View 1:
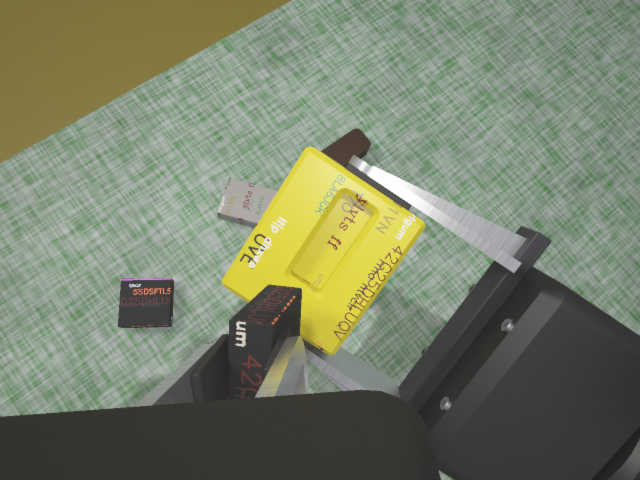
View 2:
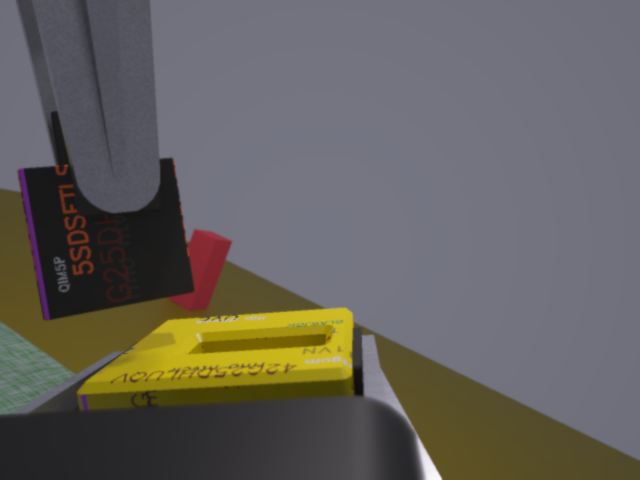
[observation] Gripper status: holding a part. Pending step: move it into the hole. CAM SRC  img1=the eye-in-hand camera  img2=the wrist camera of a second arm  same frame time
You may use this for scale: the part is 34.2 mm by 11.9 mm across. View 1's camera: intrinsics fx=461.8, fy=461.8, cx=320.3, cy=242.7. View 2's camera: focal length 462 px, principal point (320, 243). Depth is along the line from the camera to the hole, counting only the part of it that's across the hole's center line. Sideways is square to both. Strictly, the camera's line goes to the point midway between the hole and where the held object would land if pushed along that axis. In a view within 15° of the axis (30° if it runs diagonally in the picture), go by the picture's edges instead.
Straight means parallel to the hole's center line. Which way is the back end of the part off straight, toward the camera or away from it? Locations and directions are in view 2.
Away from the camera, by 5°.
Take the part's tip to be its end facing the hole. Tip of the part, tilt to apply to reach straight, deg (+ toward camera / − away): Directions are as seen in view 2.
-5°
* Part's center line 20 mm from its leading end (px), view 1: (265, 359)
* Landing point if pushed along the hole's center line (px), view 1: (288, 322)
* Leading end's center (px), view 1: (282, 335)
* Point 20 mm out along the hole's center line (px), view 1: (327, 255)
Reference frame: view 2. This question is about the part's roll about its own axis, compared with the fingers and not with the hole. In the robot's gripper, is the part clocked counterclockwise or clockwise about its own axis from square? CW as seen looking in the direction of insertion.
Clockwise
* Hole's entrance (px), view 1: (331, 244)
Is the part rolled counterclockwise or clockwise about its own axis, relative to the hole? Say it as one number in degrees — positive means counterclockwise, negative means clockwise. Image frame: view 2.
30
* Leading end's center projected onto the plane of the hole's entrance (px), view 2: (130, 350)
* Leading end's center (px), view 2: (123, 303)
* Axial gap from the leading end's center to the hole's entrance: 12 mm
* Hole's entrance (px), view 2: (256, 338)
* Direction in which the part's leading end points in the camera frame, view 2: [0.14, 0.99, 0.05]
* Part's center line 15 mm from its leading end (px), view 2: (113, 245)
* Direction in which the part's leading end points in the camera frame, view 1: [0.17, -0.17, 0.97]
